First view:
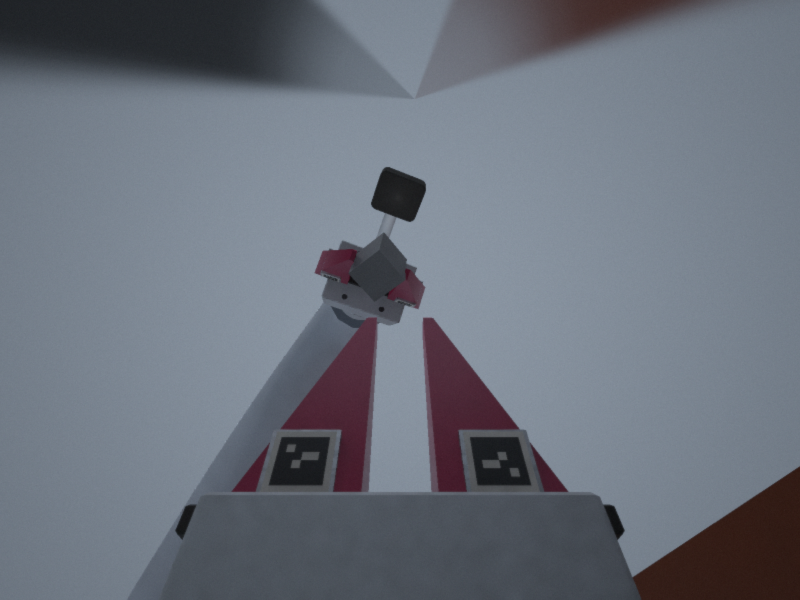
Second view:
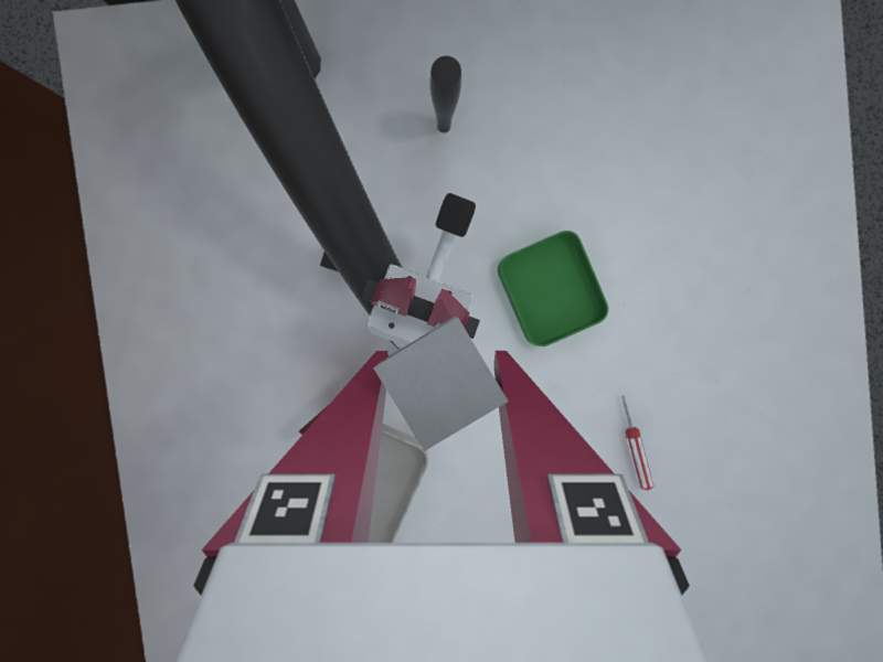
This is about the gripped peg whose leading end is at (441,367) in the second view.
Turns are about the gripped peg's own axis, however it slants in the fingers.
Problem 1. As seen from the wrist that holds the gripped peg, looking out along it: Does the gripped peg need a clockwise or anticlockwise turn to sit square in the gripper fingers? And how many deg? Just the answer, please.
31° clockwise
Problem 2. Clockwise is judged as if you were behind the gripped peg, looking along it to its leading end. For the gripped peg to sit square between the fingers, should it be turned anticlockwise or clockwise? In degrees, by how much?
31° clockwise
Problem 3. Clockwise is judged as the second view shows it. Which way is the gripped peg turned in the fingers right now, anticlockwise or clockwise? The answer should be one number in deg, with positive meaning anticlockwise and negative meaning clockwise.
31
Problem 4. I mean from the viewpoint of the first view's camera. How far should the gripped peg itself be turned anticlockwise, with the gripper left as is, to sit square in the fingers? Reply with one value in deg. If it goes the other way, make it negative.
31
